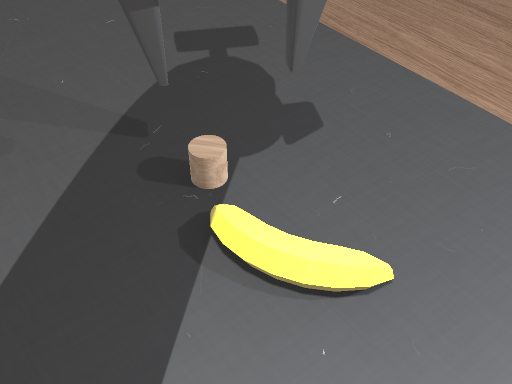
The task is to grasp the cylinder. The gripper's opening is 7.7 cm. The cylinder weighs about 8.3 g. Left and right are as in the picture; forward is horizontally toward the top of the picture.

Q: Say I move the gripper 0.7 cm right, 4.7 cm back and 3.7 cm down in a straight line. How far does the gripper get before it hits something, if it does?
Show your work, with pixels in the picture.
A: Path of the gripper's tip: [228, 73] to [240, 166]
Height above the table: 7.4 cm to 3.7 cm
Nothing is in the way.
Answer: All the way
